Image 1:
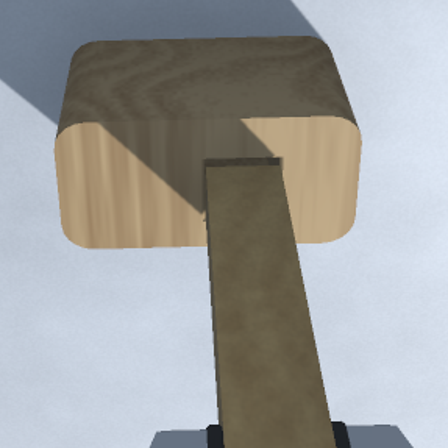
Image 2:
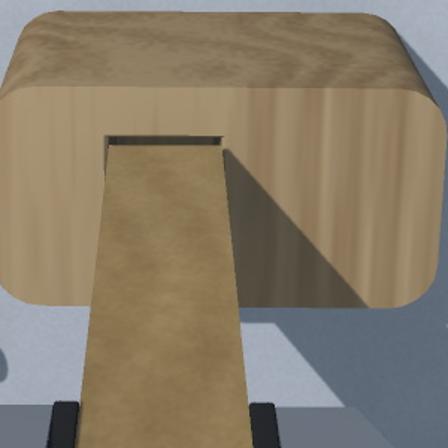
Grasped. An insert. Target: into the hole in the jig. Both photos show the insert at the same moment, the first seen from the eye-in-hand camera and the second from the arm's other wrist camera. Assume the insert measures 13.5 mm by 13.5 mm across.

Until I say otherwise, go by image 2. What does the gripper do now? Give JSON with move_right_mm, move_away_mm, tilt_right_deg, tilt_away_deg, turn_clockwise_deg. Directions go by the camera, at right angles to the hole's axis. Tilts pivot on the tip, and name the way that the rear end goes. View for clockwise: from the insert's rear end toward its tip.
{"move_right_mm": -0.1, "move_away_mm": 0.0, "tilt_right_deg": 0, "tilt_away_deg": 0, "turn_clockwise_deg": 0}
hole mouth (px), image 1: (242, 189)
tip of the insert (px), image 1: (242, 195)
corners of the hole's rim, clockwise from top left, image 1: (204, 161), (280, 159), (278, 217), (205, 219)
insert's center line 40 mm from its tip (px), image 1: (270, 418)
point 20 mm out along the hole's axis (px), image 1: (254, 282)
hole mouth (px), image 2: (164, 190)
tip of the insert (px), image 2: (165, 196)
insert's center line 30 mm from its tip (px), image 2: (164, 361)
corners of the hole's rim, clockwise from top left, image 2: (108, 138), (221, 139), (220, 241), (108, 240)
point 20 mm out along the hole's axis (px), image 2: (163, 288)
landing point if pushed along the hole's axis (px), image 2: (165, 190)
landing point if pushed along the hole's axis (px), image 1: (241, 189)
